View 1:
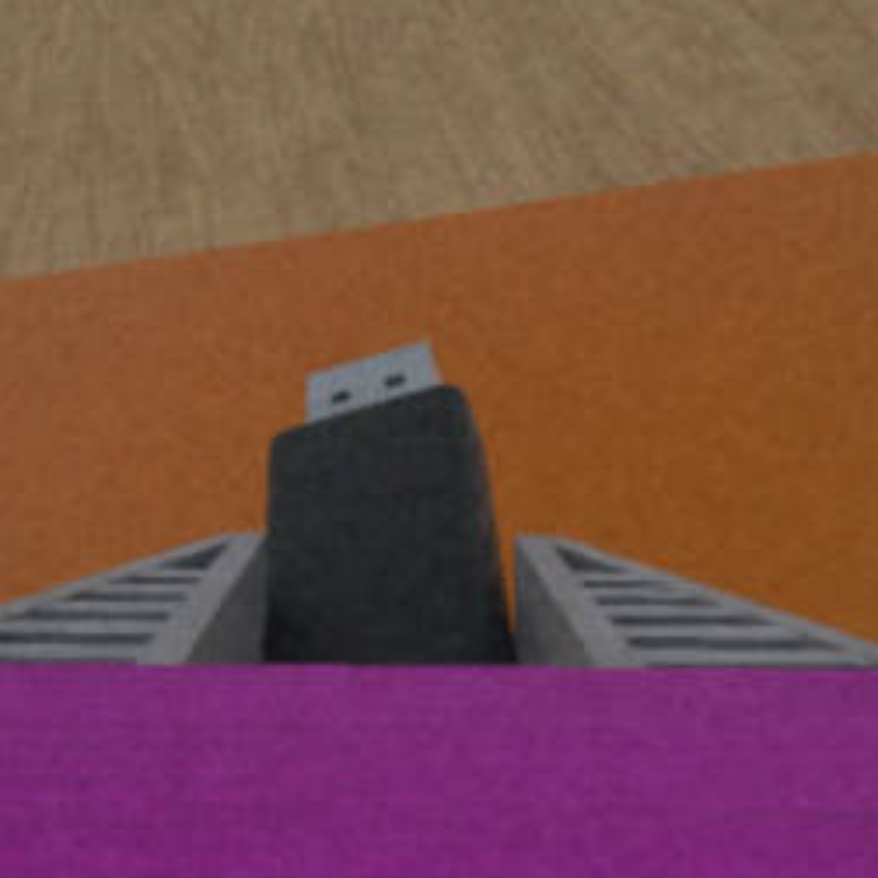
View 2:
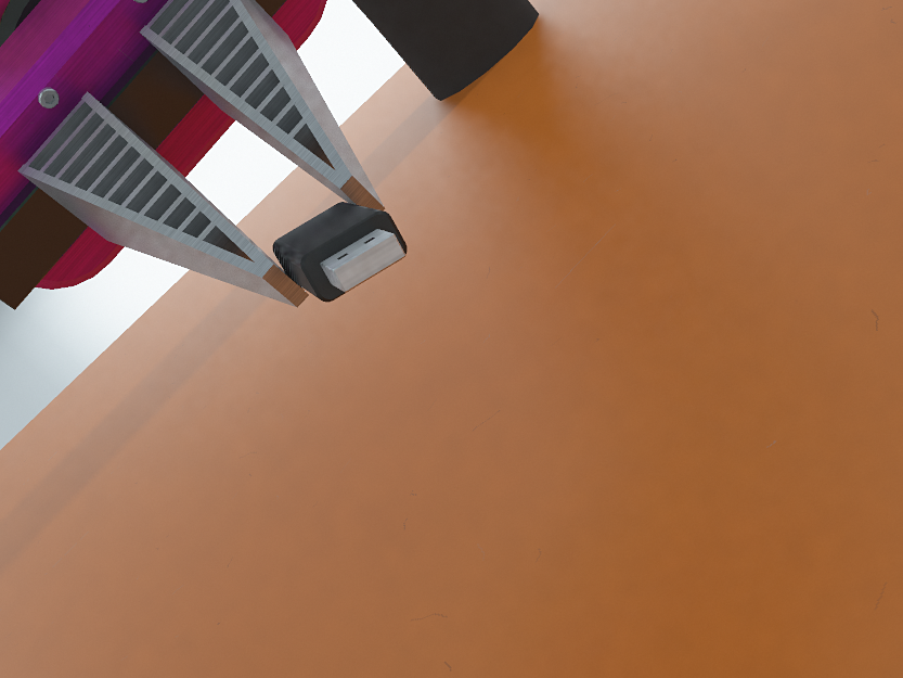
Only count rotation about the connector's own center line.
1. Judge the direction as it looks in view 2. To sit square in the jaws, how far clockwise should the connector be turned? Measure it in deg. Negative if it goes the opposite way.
-18
